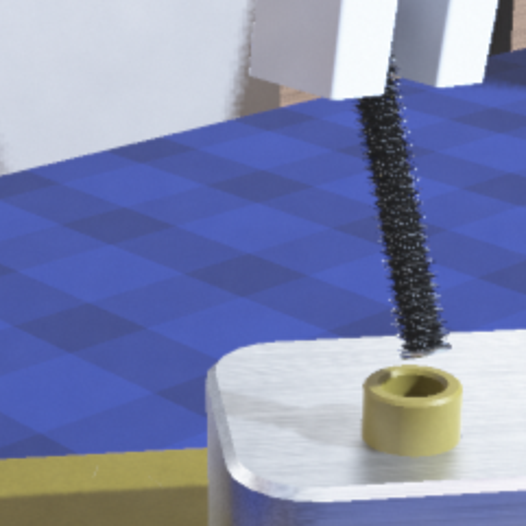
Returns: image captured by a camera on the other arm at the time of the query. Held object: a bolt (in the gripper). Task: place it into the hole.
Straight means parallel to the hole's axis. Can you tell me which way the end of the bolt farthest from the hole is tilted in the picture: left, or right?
Left
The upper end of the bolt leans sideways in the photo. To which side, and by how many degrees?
Left, 13°
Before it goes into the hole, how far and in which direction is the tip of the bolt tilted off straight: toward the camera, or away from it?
18° toward the camera
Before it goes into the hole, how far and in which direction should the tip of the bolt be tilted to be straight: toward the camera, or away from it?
18° away from the camera
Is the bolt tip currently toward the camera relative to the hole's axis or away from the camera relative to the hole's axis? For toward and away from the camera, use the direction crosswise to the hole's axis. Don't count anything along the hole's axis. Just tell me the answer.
toward
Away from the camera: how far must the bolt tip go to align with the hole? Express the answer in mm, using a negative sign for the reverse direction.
0.9
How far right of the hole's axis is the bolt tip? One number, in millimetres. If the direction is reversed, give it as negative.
1.3
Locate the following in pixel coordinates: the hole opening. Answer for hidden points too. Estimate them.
(412, 383)
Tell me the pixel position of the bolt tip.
(425, 354)
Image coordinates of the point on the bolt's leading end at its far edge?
(427, 352)
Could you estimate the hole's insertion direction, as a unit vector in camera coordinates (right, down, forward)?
[0.00, 0.91, 0.41]
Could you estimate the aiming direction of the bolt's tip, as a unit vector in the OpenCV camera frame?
[0.19, 0.98, 0.08]
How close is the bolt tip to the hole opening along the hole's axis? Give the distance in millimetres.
3.8 mm
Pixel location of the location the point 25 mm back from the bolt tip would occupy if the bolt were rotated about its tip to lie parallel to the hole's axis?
(434, 127)
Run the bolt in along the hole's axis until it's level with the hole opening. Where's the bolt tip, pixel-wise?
(424, 386)
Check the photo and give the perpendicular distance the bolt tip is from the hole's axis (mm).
1.6 mm
